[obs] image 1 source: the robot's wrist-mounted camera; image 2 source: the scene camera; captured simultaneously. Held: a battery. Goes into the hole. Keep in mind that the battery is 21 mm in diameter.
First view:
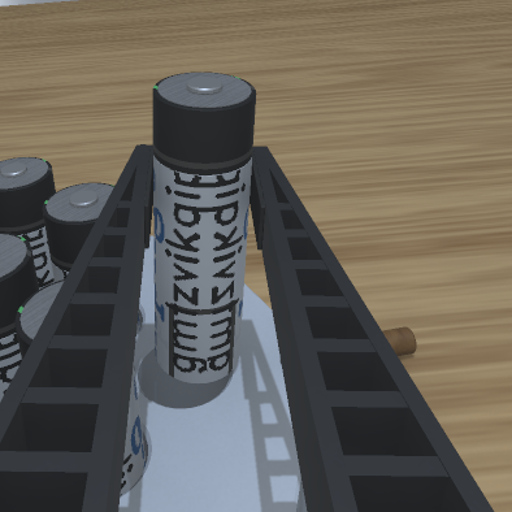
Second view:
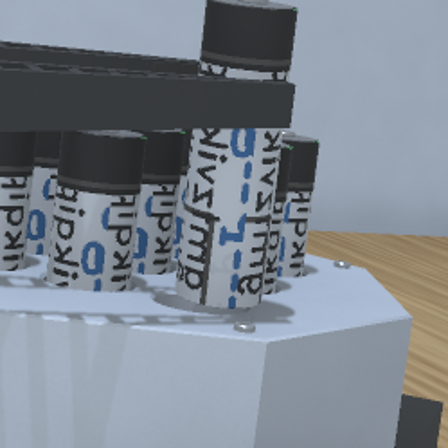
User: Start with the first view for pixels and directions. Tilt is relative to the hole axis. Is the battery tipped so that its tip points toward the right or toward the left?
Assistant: Its tip points toward the left.
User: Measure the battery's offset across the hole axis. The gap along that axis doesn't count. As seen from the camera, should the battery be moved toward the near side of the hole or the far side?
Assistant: near
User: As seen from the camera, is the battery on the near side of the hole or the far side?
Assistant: far
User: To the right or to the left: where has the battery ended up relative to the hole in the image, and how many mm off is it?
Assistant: To the right, 4 mm
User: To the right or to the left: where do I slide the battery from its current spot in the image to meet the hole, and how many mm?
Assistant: To the left, 4 mm
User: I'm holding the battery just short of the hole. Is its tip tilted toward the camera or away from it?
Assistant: Away from the camera.
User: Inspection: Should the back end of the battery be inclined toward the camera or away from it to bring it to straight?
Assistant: The back end should be inclined 2° away from the camera.
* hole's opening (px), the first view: (183, 368)
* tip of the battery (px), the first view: (197, 351)
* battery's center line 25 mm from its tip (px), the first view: (199, 269)
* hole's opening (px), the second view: (200, 301)
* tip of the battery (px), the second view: (218, 295)
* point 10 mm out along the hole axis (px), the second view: (204, 261)
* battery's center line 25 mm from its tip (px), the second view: (230, 194)
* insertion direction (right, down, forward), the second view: [-0.11, 0.98, 0.14]
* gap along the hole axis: 2 mm
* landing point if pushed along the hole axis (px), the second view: (217, 305)
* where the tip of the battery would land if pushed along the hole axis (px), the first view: (197, 358)
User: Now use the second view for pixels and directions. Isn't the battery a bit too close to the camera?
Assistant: Yes
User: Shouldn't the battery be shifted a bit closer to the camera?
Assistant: No
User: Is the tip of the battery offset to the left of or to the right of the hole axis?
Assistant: right
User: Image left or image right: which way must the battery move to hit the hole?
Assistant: Image left
